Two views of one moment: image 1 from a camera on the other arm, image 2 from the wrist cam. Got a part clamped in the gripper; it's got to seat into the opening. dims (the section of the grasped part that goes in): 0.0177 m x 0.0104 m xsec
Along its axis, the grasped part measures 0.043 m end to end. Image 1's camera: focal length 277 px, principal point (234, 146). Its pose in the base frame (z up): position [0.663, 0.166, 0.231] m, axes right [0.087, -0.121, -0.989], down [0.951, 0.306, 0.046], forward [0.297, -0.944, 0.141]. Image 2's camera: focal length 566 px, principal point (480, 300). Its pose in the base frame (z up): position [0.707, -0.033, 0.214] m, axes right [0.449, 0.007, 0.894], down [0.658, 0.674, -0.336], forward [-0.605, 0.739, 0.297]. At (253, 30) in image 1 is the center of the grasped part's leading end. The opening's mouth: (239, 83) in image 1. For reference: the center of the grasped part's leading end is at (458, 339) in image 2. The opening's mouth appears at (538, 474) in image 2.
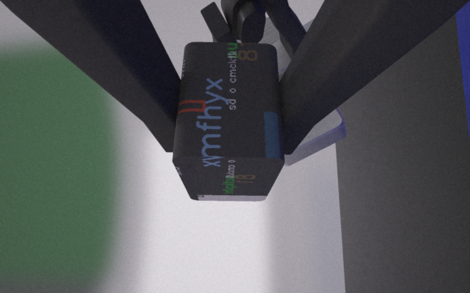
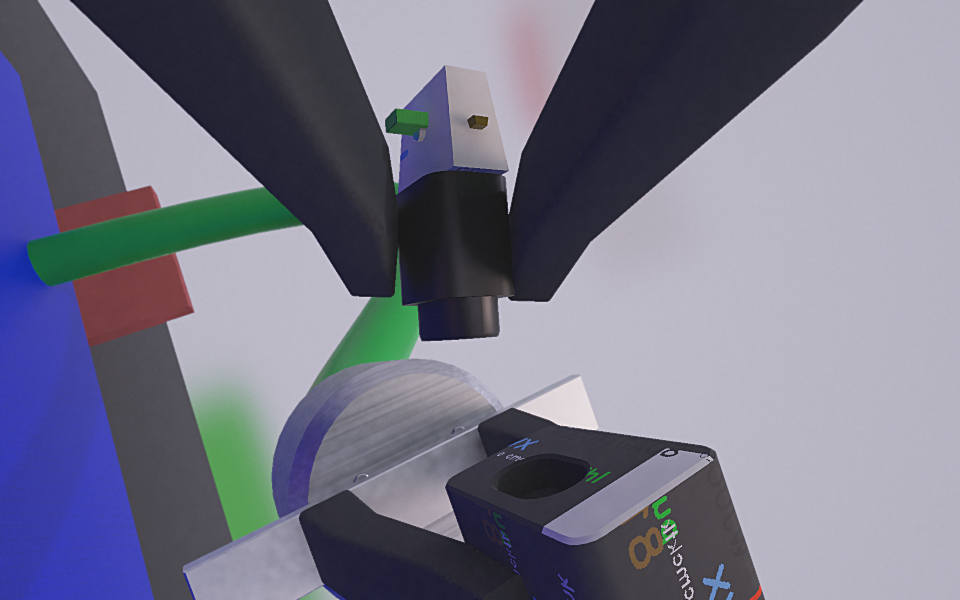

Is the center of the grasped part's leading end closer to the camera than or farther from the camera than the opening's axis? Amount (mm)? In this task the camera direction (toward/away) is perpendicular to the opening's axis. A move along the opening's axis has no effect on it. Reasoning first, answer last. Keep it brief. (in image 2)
Image 2: tip at (458, 339), opening at (538, 474)
Image 1: tip at (253, 30), opening at (239, 83)
Let g be the gap along the axis, d the offset away from image 2's camera, and s the offset to the right in image 2
s ≈ -5.1 mm
In image 2 it looks 24.8 mm out along the axis: 0.94 g + 0.35 d + 0.01 s = 24.8
In image 1 it looks 5.6 mm across the axis (right is positive): -0.39 d - 0.92 s = 5.6
Solving: g = 27.3 mm, d = -2.3 mm
Answer: 2.3 mm closer

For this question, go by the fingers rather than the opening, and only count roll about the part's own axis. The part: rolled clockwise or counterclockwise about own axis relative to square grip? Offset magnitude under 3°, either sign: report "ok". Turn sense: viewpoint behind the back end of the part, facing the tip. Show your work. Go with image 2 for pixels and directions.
Across its tip, its midline runs from (432, 341) to (484, 337)
Square in the fingers, that would run from (429, 341) to (487, 337)
So it's rolled about 26° counterclockwise
Answer: counterclockwise

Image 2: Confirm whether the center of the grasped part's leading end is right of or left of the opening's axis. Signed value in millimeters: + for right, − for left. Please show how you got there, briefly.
Tip at (458, 339), opening at (538, 474)
Gap along the axis ≈ 27.3 mm
Pushed straight in, it lands at (511, 489)
Its miss has a component of 29.7 px left
Scale that way ≈ 5.77 px/mm
Offset = 29.7 / 5.77 = 5.1 mm
Answer: -5.1

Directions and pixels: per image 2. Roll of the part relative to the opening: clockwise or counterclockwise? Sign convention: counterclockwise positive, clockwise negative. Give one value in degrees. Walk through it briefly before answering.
Across its tip, its midline runs from (432, 341) to (484, 337)
Matched to the opening, that would run from (431, 341) to (484, 337)
So it's rolled about 1° counterclockwise
Answer: 1

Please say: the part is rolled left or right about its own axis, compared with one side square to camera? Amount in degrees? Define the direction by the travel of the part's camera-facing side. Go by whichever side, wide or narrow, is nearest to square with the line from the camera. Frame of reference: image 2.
26° right

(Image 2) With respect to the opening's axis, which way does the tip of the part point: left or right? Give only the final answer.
left

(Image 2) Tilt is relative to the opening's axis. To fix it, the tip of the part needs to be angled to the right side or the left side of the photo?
It needs to be angled to the right side.

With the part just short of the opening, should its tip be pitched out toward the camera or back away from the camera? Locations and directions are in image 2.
Back away from the camera

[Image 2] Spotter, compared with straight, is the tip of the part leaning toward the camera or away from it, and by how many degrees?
Toward the camera, 5°
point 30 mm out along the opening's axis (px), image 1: (239, 25)
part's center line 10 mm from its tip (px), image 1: (246, 14)
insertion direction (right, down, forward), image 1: [-0.01, 0.91, -0.41]
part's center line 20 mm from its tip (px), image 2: (450, 222)
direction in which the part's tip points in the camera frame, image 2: [0.07, 1.00, -0.05]
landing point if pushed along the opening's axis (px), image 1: (254, 84)
